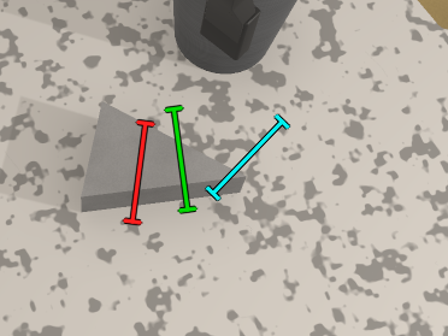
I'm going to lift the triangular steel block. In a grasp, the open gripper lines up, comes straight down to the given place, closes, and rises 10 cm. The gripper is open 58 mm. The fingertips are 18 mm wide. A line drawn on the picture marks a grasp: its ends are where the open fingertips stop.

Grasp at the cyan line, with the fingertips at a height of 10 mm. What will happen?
A finger hits the triangular steel block on the way in.
